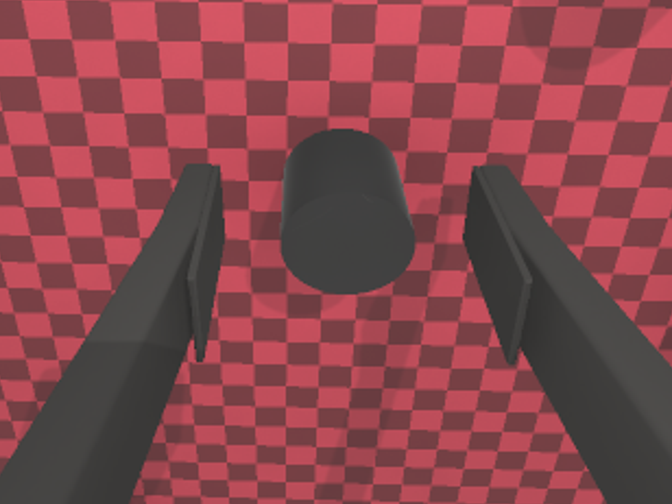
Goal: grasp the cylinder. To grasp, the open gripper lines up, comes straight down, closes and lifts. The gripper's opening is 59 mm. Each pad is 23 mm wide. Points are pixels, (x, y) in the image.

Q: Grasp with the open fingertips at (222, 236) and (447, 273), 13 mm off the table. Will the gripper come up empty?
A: No
